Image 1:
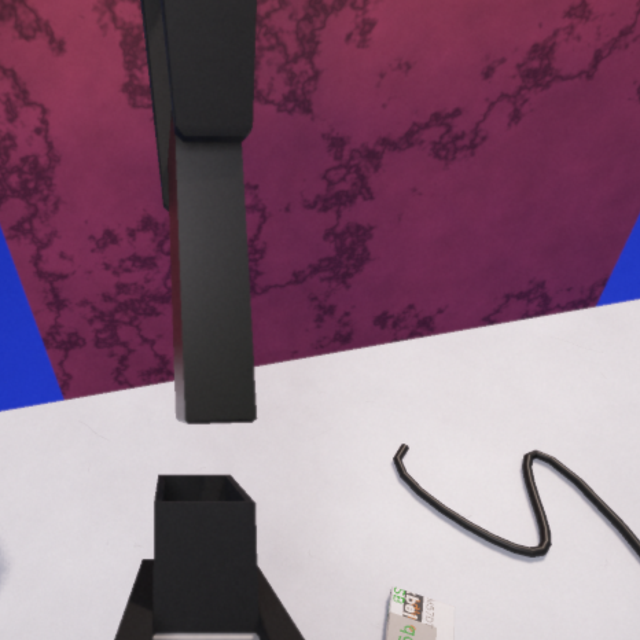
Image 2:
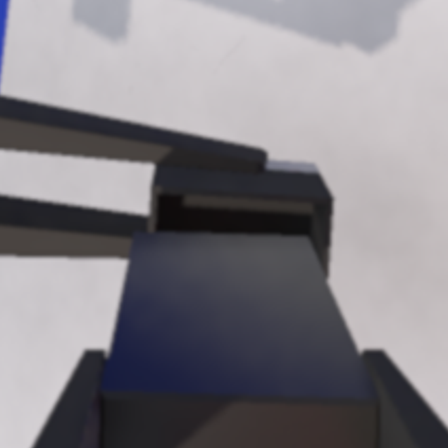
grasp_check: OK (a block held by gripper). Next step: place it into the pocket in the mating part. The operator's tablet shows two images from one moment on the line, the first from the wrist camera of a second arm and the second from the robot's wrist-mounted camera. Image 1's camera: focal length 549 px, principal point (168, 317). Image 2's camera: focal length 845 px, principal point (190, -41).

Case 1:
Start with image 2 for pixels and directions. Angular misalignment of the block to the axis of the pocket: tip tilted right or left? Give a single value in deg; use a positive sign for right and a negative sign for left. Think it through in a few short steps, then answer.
Tip at (219, 264)
50 mm back along its center line: (230, 363)
If it were straight, that would be at (227, 371)
The difference has a component of 3.9 px right
At about 5.72 px/mm, that's 3.9 / 5.72 = 0.7 mm
Its tail end leans asin(0.7 / 50) = 1° that way, so its tip points left
So: -1
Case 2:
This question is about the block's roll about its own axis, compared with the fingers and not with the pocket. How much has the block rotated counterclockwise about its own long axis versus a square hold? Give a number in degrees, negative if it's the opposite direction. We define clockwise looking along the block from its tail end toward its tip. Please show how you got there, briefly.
Across its tip, its midline runs from (136, 262) to (302, 267)
Square in the fingers, that would run from (136, 264) to (302, 264)
So it's rolled about 2° clockwise
So: -2
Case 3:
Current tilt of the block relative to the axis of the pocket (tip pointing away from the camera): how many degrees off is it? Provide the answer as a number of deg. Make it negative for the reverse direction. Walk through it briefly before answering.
If it were straight, the block would be seen about 21° from end-on
It's seen about 19° from end-on
Its tail end leans 21 - 19 = 2° closer to the camera, so its tip points farther from the camera
So: 2
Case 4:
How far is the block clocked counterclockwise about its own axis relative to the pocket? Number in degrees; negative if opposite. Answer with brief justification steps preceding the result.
Across its tip, its midline runs from (136, 262) to (302, 267)
Matched to the pocket, that would run from (136, 259) to (302, 270)
So it's rolled about 2° counterclockwise
So: 2
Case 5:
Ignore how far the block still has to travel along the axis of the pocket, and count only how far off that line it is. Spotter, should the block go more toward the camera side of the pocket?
Yes
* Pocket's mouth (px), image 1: (198, 486)
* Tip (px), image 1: (210, 421)
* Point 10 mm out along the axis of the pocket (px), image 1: (198, 444)
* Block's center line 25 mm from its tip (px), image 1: (206, 318)
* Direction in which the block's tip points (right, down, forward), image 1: [0.03, 0.99, -0.17]
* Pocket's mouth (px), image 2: (239, 232)
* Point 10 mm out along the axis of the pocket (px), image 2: (241, 246)
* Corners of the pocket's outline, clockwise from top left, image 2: (156, 192), (327, 204), (322, 272), (152, 260)
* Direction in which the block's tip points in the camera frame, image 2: [0.00, 0.02, 1.00]
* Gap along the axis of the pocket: 15.6 mm
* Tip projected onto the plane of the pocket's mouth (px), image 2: (218, 241)
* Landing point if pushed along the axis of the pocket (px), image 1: (211, 489)
